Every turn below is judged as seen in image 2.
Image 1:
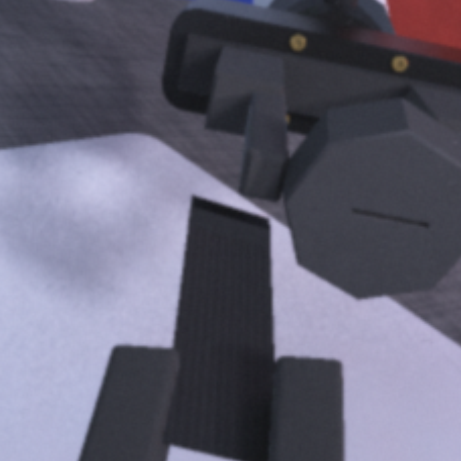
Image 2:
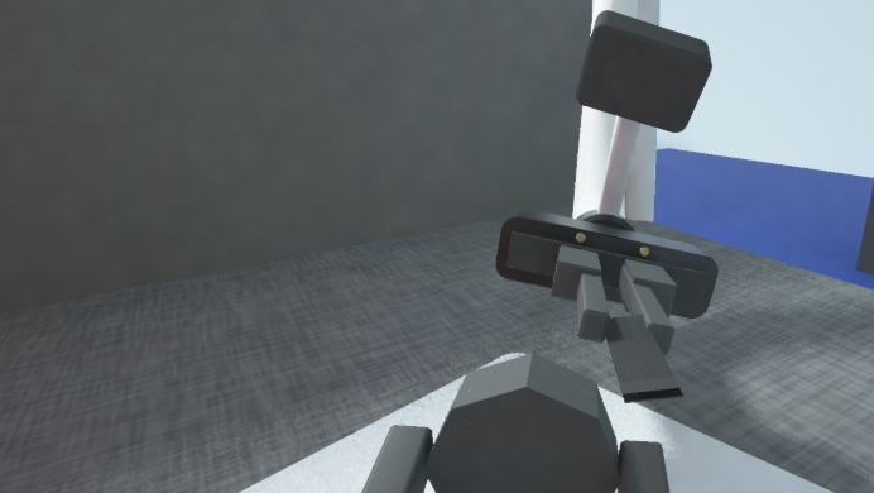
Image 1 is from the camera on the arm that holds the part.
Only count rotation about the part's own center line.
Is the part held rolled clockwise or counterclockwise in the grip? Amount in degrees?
18° counterclockwise
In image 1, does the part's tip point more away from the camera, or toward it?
away
